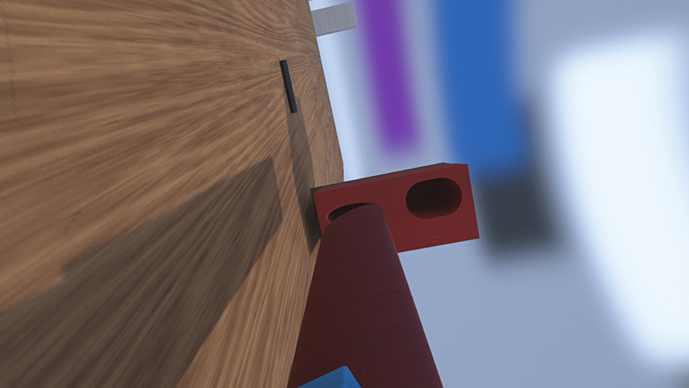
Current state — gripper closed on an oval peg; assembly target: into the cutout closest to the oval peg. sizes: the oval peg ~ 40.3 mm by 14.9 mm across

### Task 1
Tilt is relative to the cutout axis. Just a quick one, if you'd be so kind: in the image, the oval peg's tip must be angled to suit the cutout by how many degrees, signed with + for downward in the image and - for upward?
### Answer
+8°
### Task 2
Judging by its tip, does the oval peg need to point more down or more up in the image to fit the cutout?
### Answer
down
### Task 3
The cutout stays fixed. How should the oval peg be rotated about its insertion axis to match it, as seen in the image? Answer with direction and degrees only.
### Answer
clockwise 18 degrees
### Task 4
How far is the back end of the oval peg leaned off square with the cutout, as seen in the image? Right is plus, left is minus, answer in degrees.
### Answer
2°
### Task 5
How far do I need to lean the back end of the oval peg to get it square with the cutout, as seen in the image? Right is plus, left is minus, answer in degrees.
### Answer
-2°
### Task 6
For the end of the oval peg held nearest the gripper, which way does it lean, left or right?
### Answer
right
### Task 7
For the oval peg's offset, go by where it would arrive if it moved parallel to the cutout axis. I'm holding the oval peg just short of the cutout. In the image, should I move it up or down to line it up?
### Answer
down
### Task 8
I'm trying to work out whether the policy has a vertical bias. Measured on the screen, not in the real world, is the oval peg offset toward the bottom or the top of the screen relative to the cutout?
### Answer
Top
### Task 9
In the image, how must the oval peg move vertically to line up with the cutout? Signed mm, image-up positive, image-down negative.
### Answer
-4.0 mm
